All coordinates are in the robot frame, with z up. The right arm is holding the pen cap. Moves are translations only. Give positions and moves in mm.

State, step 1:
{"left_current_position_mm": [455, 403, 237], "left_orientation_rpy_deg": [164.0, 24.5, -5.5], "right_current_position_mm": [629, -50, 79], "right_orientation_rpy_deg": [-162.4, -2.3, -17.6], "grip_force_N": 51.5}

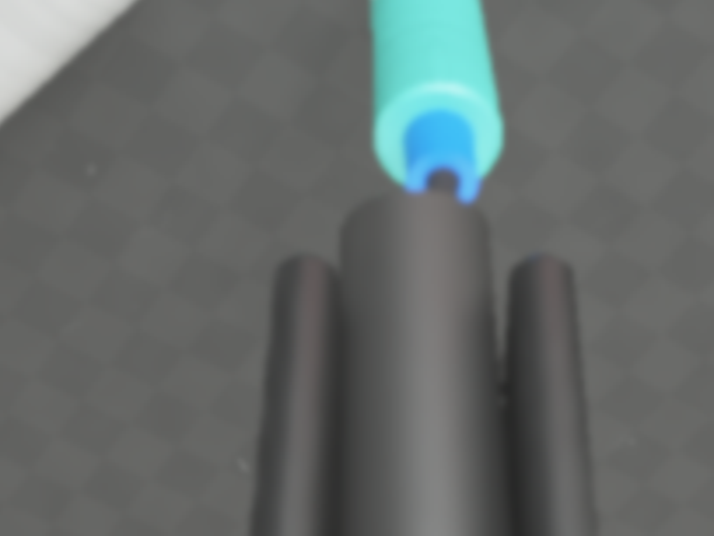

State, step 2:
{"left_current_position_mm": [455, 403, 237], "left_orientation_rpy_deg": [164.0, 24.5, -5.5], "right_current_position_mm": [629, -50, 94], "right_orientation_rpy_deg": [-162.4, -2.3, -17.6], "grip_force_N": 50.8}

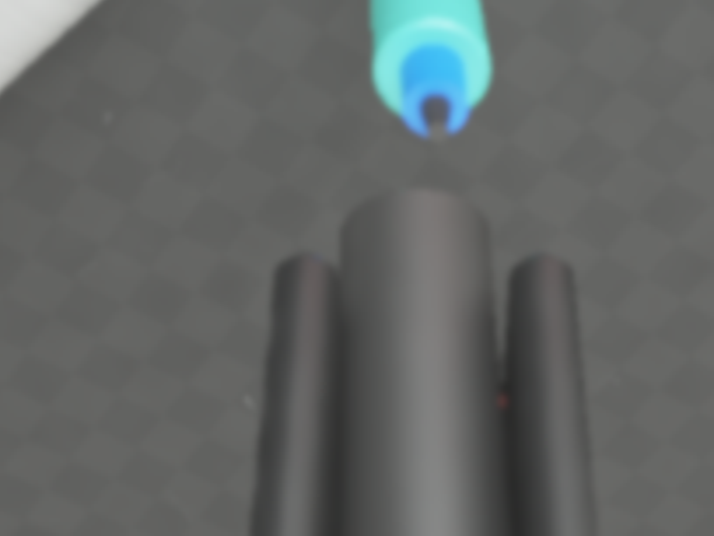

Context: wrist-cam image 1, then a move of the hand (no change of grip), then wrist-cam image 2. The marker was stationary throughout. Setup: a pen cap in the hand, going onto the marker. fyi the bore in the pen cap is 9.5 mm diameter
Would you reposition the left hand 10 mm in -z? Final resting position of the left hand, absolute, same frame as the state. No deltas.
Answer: [455, 403, 227]
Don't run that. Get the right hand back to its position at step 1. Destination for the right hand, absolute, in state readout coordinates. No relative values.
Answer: [629, -50, 79]
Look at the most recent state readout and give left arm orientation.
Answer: [164.0, 24.5, -5.5]
